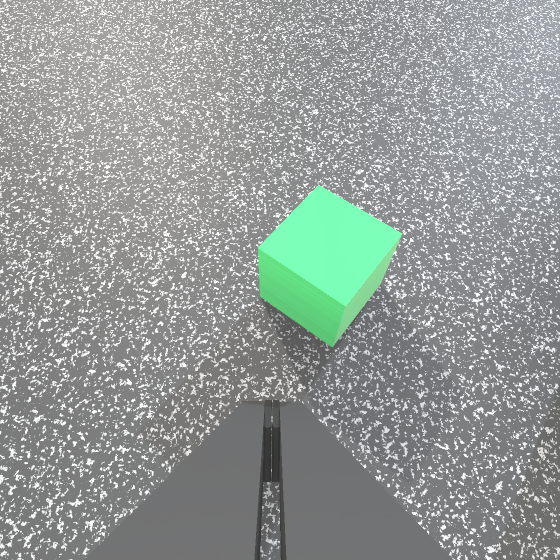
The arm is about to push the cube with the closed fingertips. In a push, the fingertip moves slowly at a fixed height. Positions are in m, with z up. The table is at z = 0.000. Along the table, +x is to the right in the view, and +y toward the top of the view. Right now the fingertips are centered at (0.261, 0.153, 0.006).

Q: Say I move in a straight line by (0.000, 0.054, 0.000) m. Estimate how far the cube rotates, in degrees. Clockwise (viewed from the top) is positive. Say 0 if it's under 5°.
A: 29

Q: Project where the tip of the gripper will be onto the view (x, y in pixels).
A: (272, 270)
